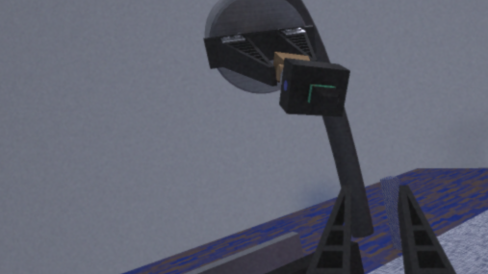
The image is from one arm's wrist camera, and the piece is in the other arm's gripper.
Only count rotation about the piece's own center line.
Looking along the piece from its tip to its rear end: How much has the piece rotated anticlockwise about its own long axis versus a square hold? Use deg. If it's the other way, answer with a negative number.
-14.5
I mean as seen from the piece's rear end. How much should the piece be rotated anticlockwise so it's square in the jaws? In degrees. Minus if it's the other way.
-14.5
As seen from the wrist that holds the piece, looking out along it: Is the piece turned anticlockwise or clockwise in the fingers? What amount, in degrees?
Anticlockwise, 14.5°
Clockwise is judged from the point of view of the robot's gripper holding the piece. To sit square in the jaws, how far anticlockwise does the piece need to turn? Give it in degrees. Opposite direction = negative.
-14.5
